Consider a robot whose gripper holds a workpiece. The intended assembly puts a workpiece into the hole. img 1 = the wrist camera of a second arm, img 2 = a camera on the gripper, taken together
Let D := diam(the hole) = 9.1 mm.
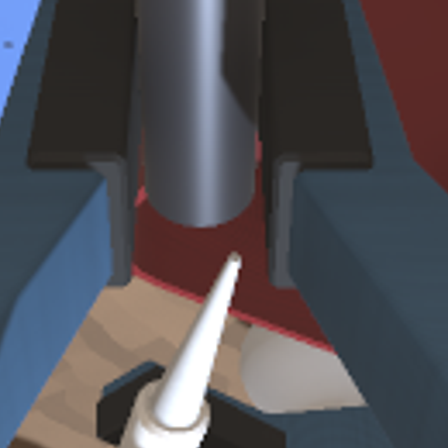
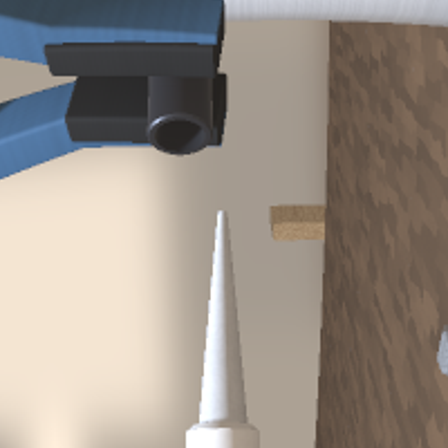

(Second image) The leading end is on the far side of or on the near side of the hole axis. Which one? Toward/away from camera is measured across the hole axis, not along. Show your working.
The second image: leading end at (222,212), hole at (180,136)
The first image: leading end at (235,257), hole at (199,187)
Let g be the gap along the axis, d the offset away from the second image's camera, and s the offset to the right in the second image
s ≈ 7.1 mm
In the second image it looks 12.5 mm out along the axis: 0.75 g + 0.66 d - 0.02 s = 12.5
In the first image it looks 4.4 mm across the axis (right is positive): -1.0 d - 0.05 s = 4.4
Solving: g = 21.0 mm, d = -4.8 mm
=> near side

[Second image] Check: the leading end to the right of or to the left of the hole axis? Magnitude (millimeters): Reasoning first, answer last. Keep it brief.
Leading end at (222,212), hole at (180,136)
Gap along the axis ≈ 21.1 mm
Pushed straight in, it lands at (219,118)
Its miss has a component of 40.1 px right
Scale that way ≈ 5.67 px/mm
Offset = 40.1 / 5.67 = 7.1 mm
=> right, 7.1 mm

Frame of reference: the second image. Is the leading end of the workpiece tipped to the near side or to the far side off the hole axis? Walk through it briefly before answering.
If it were straight, the workpiece would be seen about 54° from end-on
It's seen about 68° from end-on
Its back end leans 68 - 54 = 14° to the far side, so its leading end points to the near side
=> near side

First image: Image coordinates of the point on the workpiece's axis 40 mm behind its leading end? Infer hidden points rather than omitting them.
(167,424)

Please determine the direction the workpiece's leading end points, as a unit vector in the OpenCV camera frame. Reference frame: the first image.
[0.23, -0.75, -0.62]

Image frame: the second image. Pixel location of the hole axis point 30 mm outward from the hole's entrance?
(179,274)

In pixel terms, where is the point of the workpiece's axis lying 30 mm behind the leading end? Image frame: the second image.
(223,394)

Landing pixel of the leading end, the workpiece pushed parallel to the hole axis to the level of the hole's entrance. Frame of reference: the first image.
(239,139)

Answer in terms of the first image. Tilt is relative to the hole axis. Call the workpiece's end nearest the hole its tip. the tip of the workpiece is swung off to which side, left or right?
right

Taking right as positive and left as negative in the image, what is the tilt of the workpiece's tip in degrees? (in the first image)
13°

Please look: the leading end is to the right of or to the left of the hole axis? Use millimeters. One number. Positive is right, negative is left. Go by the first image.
4.2

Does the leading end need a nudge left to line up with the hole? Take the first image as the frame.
yes

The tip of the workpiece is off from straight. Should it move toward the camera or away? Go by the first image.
toward

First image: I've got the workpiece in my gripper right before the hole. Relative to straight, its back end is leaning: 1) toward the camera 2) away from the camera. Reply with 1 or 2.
1
